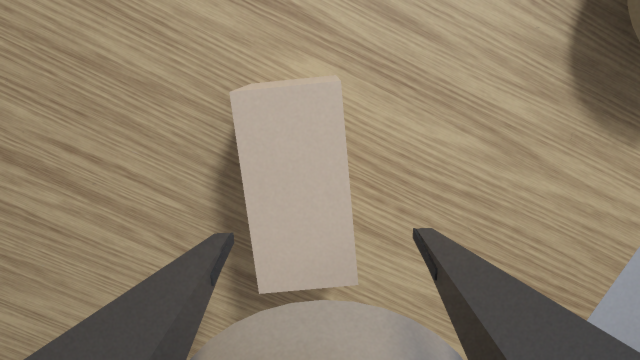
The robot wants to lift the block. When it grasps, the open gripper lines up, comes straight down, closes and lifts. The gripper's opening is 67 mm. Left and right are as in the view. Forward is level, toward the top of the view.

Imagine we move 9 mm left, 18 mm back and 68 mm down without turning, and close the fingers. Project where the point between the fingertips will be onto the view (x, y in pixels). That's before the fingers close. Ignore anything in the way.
(304, 218)

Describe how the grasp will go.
It's held firmly, and lifts cleanly.
